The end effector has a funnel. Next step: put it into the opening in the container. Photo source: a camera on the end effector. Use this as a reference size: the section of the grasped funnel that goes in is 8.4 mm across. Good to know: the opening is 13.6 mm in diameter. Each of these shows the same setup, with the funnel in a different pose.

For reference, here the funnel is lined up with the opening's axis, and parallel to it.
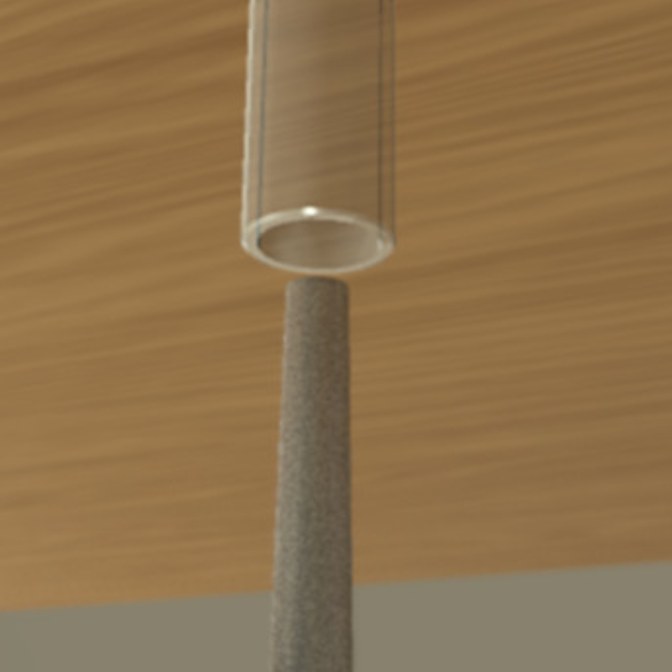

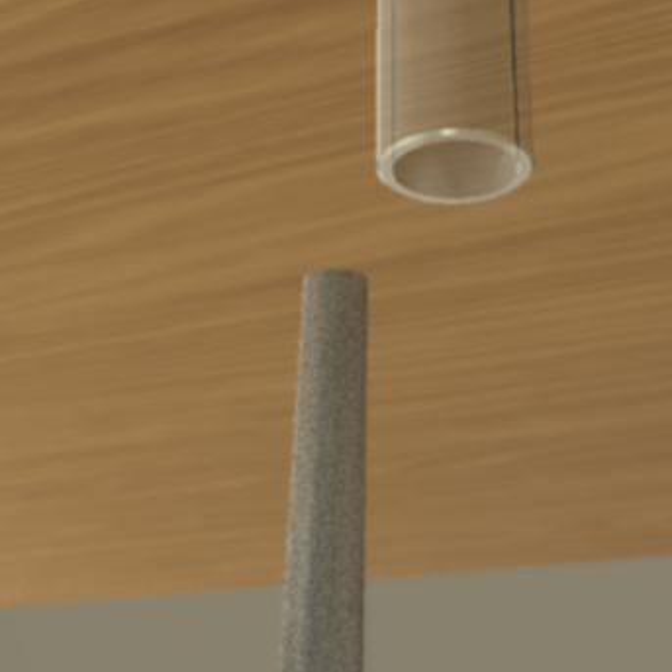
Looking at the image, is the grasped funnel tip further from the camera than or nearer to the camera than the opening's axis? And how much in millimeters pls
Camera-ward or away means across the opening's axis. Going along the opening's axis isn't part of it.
1.1 mm further
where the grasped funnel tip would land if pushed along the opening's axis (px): (337, 176)

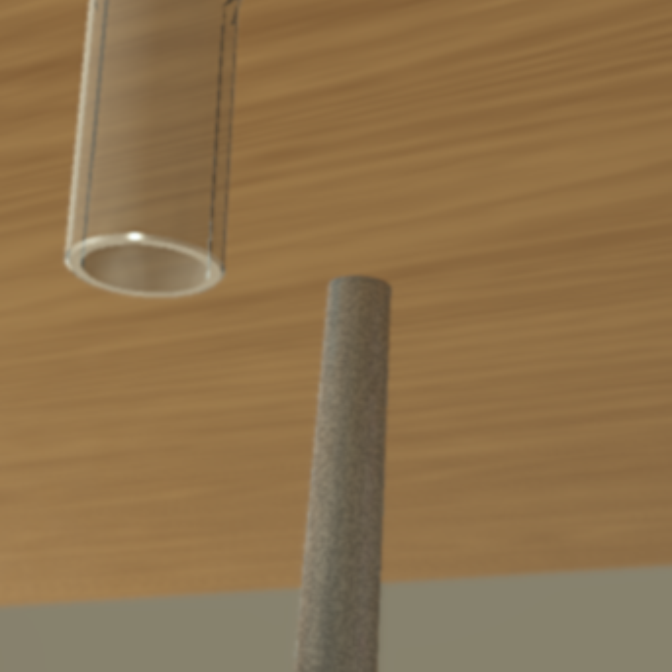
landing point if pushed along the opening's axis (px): (360, 276)

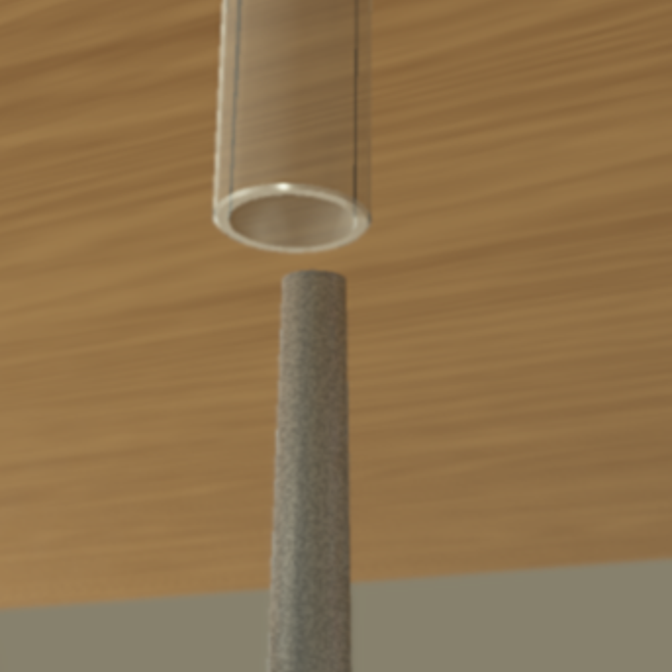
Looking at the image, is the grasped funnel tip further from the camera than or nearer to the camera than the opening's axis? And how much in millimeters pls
0.2 mm nearer
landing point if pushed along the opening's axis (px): (315, 222)

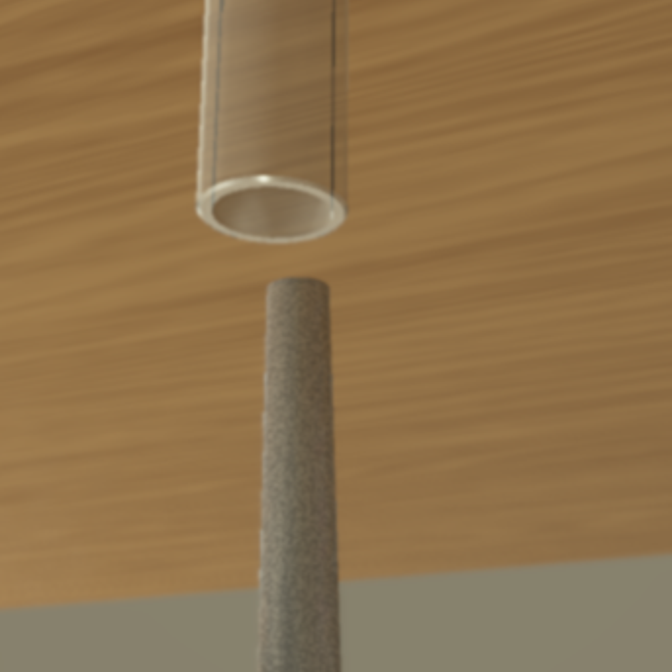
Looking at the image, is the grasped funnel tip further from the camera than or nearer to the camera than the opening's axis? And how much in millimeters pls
2.3 mm nearer
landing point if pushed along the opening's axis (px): (299, 205)

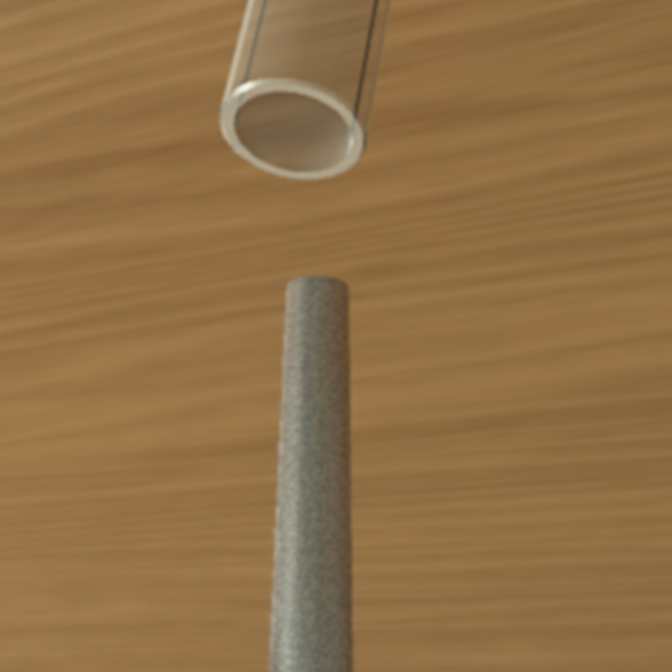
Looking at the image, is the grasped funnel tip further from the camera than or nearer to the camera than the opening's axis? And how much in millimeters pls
2.0 mm further
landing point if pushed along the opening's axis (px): (342, 155)
